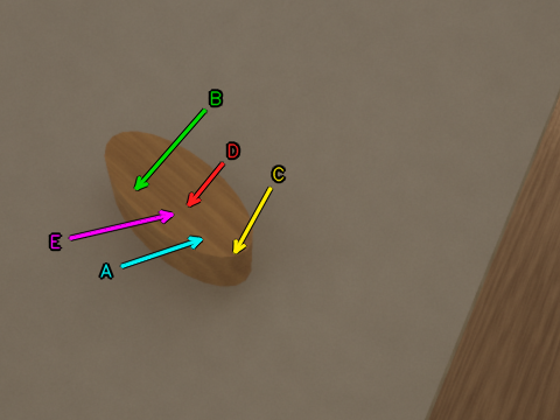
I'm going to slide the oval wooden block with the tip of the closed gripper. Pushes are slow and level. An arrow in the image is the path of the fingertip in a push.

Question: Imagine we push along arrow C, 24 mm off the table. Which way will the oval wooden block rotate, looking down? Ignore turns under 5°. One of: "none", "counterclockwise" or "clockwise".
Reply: clockwise

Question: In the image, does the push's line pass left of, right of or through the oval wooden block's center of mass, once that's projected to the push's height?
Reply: Right of it

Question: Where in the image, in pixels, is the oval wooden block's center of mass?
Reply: (178, 207)

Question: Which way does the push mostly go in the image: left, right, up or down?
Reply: down

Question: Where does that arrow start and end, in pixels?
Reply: From (270, 188) to (235, 251)
